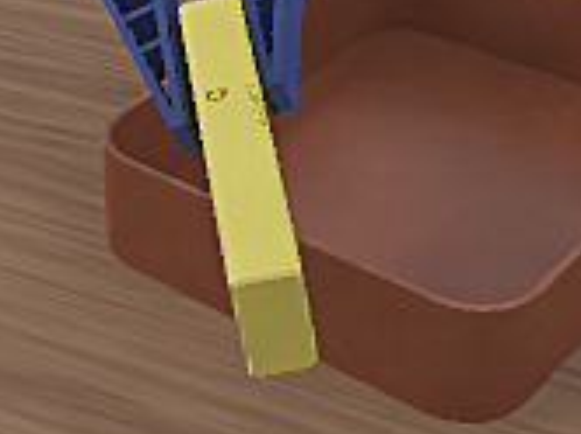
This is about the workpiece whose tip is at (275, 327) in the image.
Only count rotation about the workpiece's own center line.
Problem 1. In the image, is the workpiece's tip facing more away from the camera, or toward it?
Toward
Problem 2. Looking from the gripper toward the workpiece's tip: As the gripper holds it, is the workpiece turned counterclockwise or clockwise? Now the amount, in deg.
16° counterclockwise
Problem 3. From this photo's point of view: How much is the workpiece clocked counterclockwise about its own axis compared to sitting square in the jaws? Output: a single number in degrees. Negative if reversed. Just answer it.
-16
